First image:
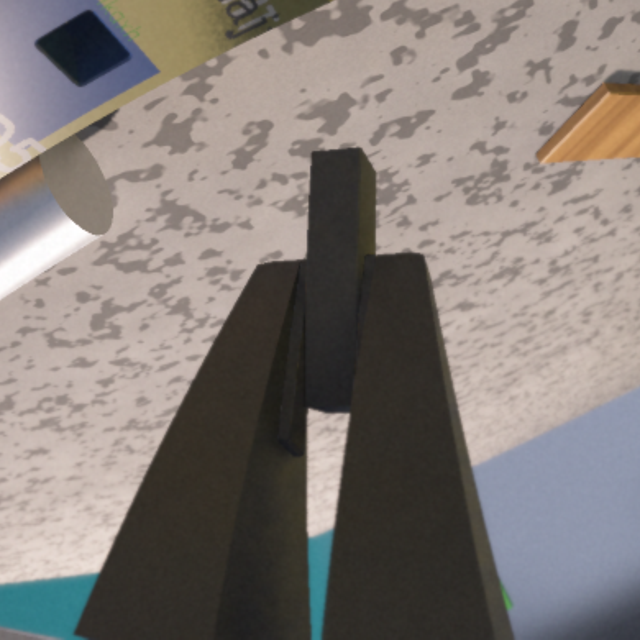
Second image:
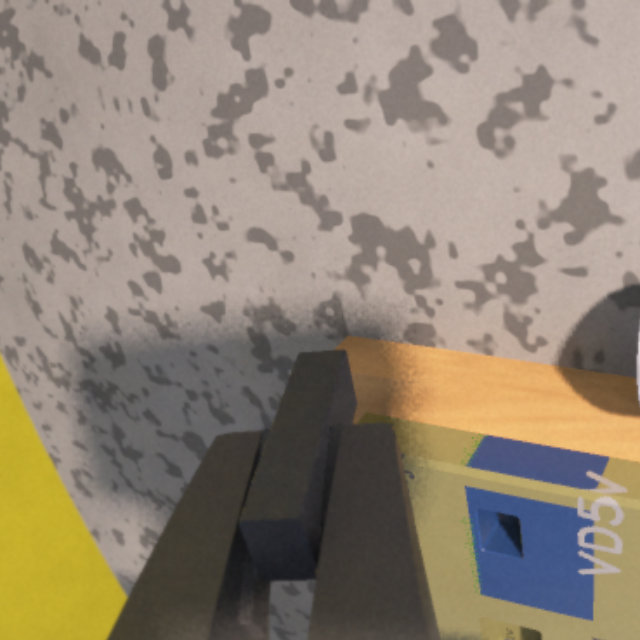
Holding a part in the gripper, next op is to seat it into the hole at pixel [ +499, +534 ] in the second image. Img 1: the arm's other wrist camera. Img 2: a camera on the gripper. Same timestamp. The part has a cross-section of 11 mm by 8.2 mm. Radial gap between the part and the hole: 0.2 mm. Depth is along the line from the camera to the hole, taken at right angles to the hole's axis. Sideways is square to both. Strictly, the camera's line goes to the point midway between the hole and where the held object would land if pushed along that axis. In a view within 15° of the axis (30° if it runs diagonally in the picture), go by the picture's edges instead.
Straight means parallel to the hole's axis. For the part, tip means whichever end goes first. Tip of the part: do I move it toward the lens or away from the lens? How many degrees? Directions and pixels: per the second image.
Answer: Toward the lens, 13°
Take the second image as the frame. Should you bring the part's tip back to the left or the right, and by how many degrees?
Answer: The right, 18°
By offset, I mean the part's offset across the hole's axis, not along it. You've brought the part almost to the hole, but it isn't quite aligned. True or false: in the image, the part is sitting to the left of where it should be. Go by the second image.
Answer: True
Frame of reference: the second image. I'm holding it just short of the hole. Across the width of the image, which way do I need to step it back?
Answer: To the right.
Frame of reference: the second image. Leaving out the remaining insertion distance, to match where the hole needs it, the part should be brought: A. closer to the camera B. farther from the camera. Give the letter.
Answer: B
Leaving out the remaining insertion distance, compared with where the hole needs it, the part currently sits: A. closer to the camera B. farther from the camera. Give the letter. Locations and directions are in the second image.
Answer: A
